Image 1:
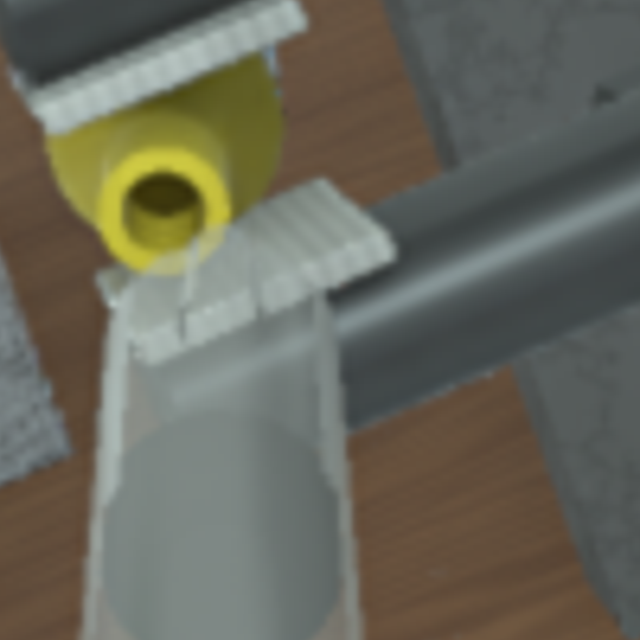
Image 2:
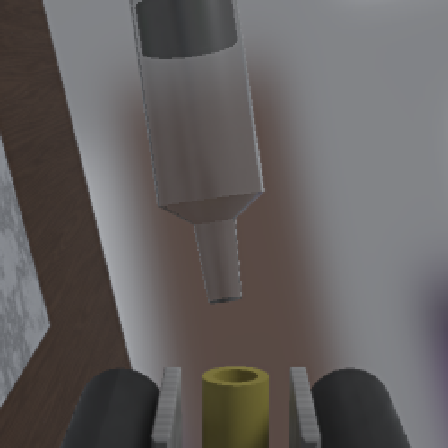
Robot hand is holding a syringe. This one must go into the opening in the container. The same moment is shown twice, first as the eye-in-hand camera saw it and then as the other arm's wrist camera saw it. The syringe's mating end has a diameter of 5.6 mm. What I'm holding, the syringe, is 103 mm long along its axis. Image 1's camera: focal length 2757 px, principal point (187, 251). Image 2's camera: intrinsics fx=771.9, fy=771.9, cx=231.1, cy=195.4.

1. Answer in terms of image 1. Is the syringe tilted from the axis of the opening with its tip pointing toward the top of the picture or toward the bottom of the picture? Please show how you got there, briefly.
Tip at (222, 255)
30 mm back along its center line: (221, 479)
If it were straight, that would be at (230, 401)
The difference has a component of 81.0 px toward the bottom of the picture
At about 16.99 px/mm, that's 81.0 / 16.99 = 4.8 mm
Its back end leans asin(4.8 / 30) = 9° that way, so its tip points toward the top of the picture
Final answer: up

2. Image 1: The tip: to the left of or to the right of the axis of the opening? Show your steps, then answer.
Tip at (222, 255), opening at (163, 212)
Gap along the axis ≈ 11.2 mm
Pushed straight in, it lands at (219, 213)
Its miss has a component of 55.6 px to the right
Scale that way ≈ 14.34 px/mm
Offset = 55.6 / 14.34 = 3.9 mm
Final answer: right
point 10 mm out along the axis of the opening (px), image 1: (163, 250)
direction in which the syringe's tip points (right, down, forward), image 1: [0.01, -0.42, 0.91]
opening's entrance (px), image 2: (235, 375)
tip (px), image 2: (225, 300)
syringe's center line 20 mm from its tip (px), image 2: (204, 150)
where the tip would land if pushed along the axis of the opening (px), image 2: (224, 383)
